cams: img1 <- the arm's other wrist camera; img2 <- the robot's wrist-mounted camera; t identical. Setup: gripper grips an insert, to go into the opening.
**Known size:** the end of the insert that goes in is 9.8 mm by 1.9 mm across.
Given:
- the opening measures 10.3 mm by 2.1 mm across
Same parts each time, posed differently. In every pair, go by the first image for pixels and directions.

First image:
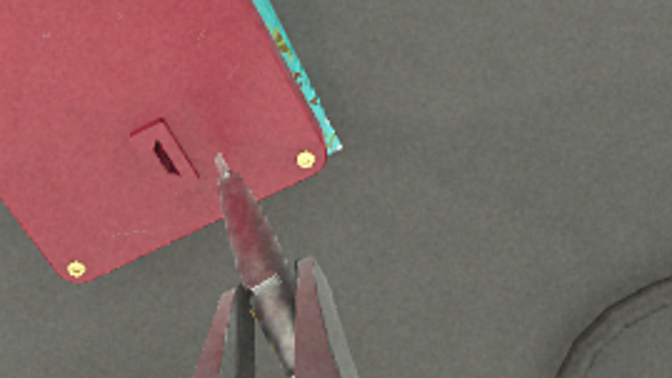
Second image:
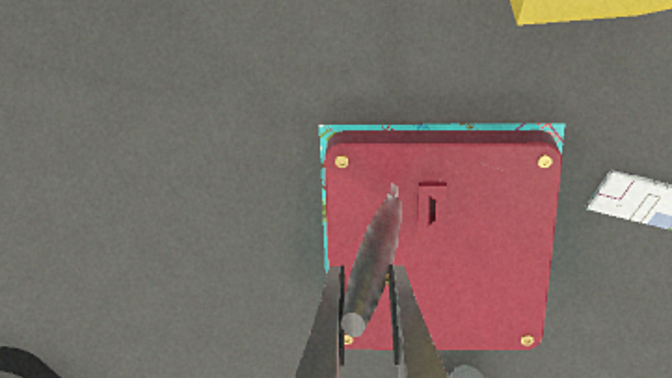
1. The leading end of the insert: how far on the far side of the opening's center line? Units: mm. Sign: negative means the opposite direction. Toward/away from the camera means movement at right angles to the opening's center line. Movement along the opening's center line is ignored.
0

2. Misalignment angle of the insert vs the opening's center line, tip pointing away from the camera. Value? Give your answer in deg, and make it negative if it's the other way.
-1

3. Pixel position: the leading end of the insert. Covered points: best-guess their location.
[224, 168]

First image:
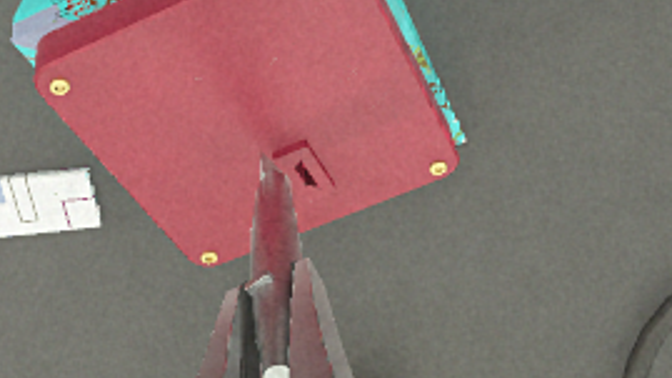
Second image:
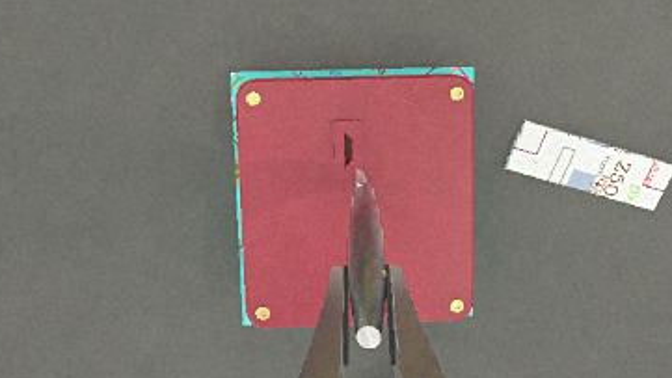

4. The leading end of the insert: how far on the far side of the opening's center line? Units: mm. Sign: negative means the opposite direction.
-7

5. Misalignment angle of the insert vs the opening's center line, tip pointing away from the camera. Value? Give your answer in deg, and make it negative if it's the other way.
+19

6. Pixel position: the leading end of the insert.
[273, 167]

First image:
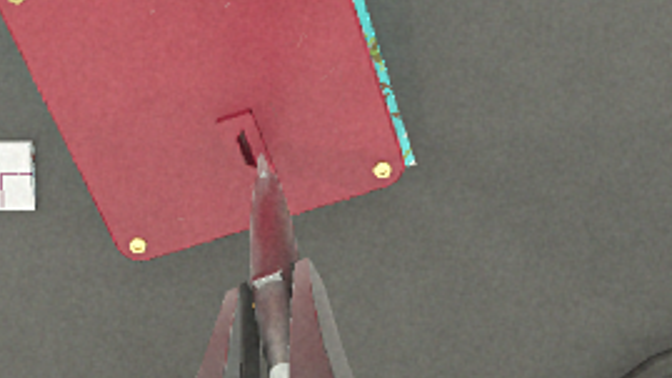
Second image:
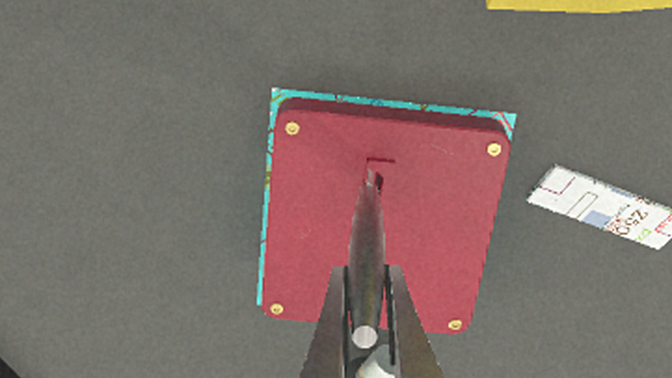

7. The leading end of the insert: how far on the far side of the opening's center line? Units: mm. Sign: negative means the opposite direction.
+3

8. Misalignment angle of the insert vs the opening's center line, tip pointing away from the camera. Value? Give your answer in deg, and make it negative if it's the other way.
+1

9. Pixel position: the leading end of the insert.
[265, 170]

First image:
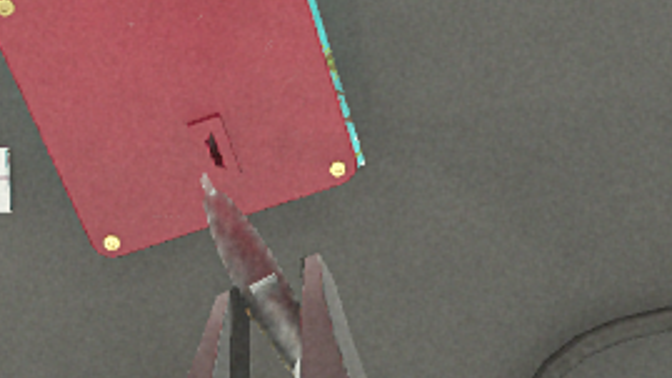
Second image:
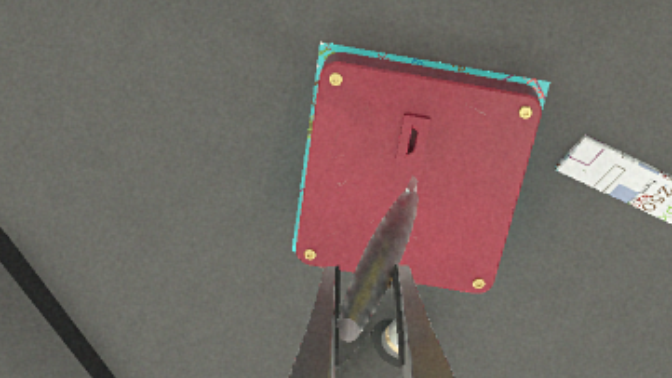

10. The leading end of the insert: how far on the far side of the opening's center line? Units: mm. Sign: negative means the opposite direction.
-3

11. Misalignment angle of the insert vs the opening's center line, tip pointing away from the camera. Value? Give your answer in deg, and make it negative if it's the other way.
+2

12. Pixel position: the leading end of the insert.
[208, 190]
